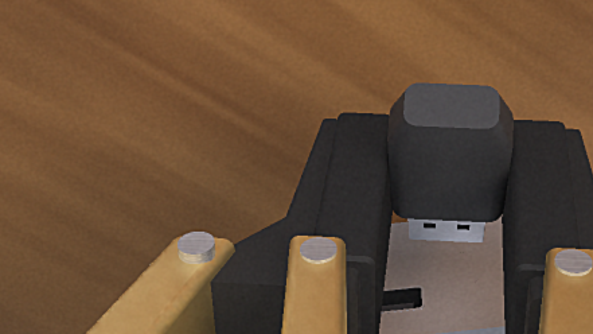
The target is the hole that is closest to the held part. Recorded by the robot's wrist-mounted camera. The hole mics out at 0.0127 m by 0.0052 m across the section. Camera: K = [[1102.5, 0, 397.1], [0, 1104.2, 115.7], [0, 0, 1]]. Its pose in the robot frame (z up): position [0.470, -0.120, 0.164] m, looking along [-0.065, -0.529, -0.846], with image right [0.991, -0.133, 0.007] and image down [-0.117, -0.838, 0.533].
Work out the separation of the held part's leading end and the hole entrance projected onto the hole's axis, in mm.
14 mm
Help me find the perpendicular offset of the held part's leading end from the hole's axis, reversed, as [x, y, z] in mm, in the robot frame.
[-12.1, 0.0, -0.5]
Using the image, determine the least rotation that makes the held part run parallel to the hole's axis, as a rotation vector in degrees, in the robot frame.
[-27, 0, 6]
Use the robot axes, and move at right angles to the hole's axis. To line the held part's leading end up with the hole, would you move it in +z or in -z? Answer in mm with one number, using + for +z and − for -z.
-1
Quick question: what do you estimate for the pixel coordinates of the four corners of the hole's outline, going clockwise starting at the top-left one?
x=348, y=294, x=421, y=287, x=422, y=307, x=347, y=315
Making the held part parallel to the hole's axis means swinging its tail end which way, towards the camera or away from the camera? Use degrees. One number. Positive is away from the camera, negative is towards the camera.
27
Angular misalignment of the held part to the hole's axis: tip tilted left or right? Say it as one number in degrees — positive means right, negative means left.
-3
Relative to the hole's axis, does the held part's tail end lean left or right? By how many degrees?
right, 3°
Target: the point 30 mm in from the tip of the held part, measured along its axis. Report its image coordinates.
x=450, y=136
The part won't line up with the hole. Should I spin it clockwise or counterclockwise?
Spin it 6° counterclockwise.
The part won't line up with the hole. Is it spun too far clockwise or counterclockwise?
It's spun 6° too far clockwise.
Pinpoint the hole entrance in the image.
x=384, y=301
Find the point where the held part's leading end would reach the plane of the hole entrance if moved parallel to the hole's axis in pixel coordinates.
x=455, y=295
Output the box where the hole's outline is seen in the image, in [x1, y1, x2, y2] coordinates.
[347, 287, 422, 315]
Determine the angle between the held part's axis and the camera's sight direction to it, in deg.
25°
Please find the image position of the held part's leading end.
x=446, y=228
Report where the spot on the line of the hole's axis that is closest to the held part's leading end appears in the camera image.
x=372, y=235
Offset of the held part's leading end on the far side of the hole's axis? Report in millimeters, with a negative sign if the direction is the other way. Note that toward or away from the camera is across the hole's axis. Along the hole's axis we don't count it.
-2
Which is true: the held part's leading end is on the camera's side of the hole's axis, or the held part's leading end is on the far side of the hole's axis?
camera's side
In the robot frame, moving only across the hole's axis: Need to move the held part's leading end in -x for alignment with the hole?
yes
